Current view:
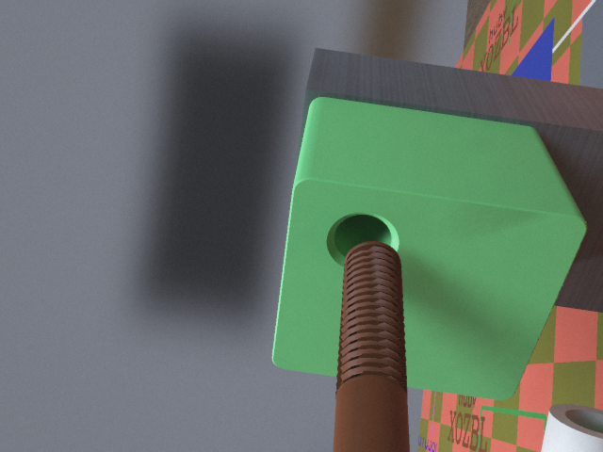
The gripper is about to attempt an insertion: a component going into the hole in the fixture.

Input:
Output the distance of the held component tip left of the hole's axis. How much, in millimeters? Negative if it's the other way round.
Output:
-3

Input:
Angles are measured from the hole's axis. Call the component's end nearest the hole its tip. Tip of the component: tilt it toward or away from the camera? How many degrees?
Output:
Away, 3.9°

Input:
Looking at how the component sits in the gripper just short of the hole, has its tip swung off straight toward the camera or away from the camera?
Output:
Its tip has swung 3.9° toward the camera.

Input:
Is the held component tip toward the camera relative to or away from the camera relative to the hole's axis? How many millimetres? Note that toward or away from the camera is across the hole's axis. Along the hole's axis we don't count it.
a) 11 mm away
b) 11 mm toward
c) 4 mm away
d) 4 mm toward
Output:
c

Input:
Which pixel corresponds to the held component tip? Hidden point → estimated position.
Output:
(372, 261)

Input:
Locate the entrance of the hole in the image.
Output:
(362, 242)

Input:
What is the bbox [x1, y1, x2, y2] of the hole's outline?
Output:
[333, 218, 391, 266]

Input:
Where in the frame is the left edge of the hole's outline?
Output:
(333, 242)

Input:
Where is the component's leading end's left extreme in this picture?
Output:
(346, 261)

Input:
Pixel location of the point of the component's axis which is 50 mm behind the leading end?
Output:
(371, 410)

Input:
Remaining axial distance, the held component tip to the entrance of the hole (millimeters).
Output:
4 mm

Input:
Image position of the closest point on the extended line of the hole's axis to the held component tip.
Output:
(362, 251)

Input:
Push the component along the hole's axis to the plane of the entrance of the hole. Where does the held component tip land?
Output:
(372, 253)

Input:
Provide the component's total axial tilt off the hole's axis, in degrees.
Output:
3.9 deg
